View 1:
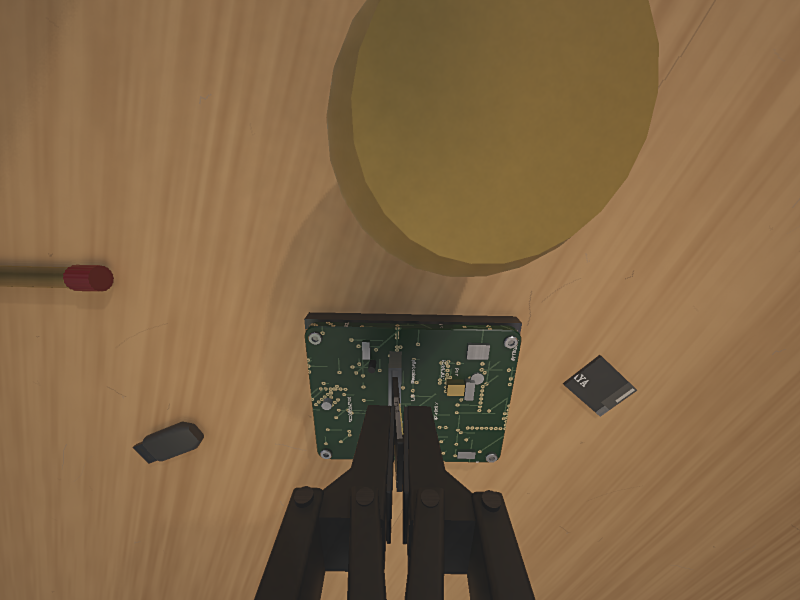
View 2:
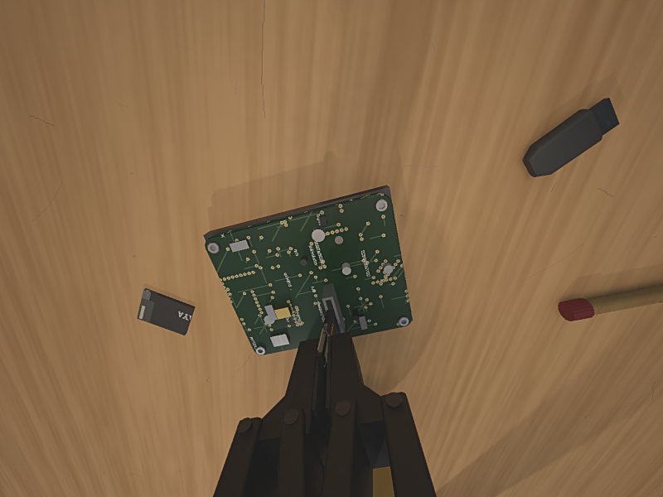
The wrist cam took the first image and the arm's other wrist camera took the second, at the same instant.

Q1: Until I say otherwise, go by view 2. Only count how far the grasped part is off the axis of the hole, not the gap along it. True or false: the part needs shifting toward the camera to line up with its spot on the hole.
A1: True
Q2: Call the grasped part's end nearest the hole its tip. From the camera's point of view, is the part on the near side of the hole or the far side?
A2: The far side.
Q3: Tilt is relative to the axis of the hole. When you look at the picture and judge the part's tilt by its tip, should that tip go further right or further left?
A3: The tip should go further left.
